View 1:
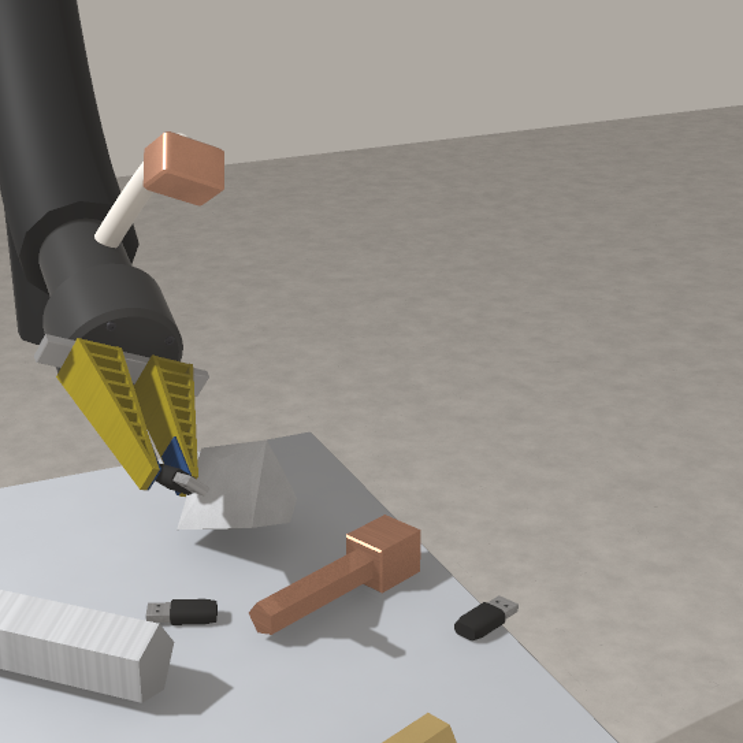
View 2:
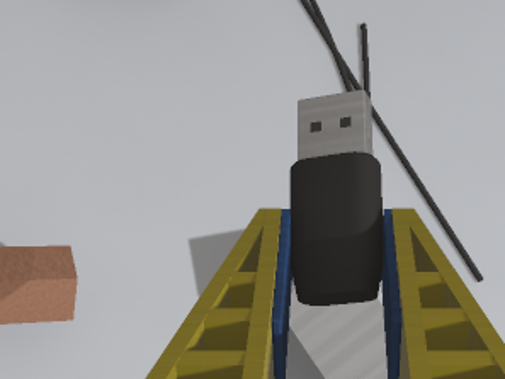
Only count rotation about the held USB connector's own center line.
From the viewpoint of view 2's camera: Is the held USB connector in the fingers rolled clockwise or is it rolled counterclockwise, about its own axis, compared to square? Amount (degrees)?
19° counterclockwise

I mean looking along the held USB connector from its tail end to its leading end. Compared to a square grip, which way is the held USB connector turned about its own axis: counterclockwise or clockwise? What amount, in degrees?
19° counterclockwise
